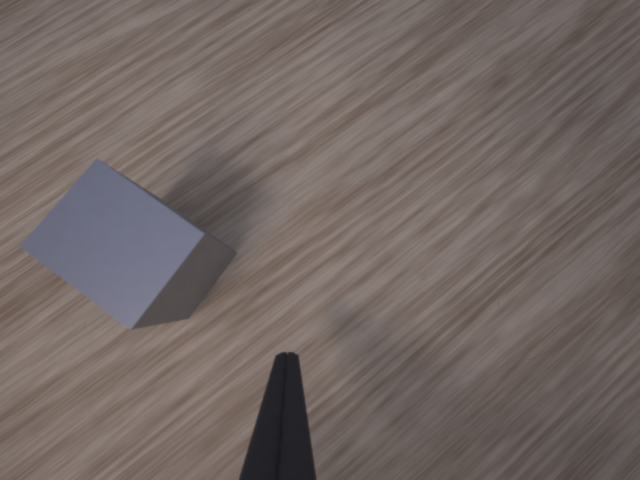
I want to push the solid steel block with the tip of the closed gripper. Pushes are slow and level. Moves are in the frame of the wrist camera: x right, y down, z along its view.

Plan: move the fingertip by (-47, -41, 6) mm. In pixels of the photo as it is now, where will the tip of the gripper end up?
(176, 255)

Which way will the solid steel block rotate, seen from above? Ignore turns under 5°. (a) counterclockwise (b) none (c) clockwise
a
